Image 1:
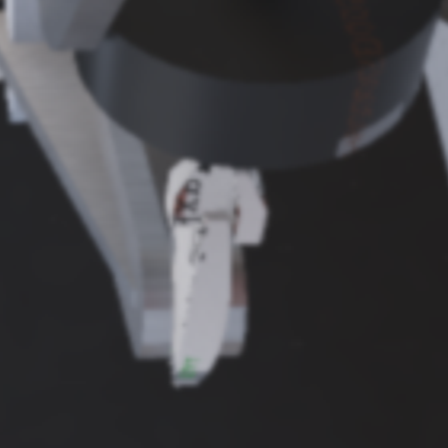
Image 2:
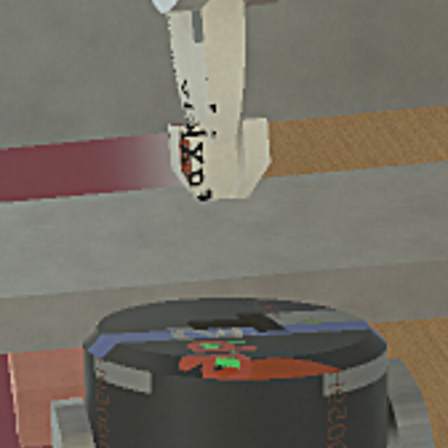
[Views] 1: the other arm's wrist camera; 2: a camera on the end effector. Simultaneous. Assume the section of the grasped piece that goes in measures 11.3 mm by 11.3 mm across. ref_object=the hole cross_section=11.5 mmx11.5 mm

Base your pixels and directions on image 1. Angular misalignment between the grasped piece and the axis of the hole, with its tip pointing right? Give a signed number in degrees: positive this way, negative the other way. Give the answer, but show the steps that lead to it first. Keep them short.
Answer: Tip at [220, 157]
30 mm back along its center line: [193, 302]
If it were straight, that would be at [200, 294]
The difference has a component of 6.4 px left
At about 7.11 px/mm, that's 6.4 / 7.11 = 0.9 mm
Its tail end leans asin(0.9 / 30) = 2° that way, so its tip points right
=> 2
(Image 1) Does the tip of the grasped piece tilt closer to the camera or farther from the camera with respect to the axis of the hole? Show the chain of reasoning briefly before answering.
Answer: Tip at [220, 157]
30 mm back along its center line: [193, 302]
If it were straight, that would be at [200, 294]
The difference has a component of 9.5 px closer to the camera
At about 5.52 px/mm, that's 9.5 / 5.52 = 1.7 mm
Its tail end leans asin(1.7 / 30) = 3° that way, so its tip points farther from the camera
=> farther
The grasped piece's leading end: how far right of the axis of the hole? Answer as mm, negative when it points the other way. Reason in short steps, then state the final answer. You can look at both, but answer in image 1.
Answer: Tip at [220, 157], hole at [250, 60]
Gap along the axis ≈ 18.1 mm
Pushed straight in, it lands at [235, 58]
Its miss has a component of 15.3 px left
Scale that way ≈ 8.53 px/mm
Offset = 15.3 / 8.53 = 1.8 mm
=> -1.8
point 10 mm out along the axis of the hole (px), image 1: [241, 116]
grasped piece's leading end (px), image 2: [218, 198]
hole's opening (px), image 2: [232, 323]
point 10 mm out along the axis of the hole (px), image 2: [230, 253]
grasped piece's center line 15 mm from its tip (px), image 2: [210, 90]
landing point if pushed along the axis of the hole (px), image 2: [221, 324]
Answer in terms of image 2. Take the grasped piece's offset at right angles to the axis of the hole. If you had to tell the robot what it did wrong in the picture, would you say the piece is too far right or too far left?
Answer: I'd say it's too far left.
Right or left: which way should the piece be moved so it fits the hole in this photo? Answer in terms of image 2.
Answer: right
